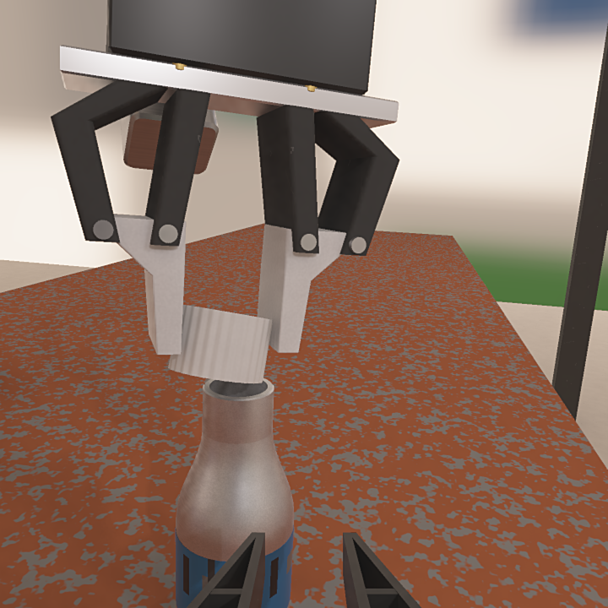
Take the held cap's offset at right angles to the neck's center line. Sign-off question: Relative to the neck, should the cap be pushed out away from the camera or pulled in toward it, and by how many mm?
Out away from the camera, 5.7 mm

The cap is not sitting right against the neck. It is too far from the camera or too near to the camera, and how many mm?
Too near to the camera, by 5.7 mm.

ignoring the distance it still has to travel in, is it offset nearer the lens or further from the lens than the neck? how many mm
nearer the lens, 5.7 mm

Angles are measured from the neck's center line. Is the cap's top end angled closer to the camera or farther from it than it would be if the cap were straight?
It's angled farther from the camera.

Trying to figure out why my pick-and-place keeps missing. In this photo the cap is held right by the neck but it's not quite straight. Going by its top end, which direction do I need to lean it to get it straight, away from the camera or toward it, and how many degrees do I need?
Toward the camera, 14°

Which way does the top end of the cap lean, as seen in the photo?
Right

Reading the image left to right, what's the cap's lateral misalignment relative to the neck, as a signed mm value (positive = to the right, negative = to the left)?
-6.7 mm
